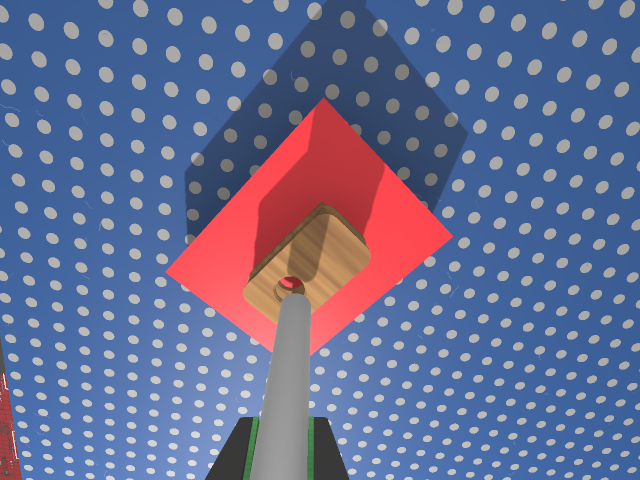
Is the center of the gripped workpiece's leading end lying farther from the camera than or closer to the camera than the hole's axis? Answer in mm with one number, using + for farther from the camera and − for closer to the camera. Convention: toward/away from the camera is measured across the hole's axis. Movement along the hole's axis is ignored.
2.9

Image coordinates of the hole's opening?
[290, 290]

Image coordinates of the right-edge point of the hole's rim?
[304, 291]

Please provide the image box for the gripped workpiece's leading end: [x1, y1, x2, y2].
[280, 293, 311, 319]

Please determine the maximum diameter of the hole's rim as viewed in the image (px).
29 px

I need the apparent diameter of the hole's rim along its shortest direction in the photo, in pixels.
26 px

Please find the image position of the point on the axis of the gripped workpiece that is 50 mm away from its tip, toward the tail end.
[288, 377]

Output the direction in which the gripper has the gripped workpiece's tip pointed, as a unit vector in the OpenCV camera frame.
[0.00, -0.36, 0.93]

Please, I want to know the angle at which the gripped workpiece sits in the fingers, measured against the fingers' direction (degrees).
8°

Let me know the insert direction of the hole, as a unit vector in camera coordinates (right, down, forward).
[-0.01, -0.37, 0.93]

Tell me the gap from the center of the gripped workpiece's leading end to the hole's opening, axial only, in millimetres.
11.0 mm

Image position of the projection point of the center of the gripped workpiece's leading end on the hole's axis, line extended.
[288, 301]

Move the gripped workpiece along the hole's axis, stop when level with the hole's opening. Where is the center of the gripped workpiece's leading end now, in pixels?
[296, 295]
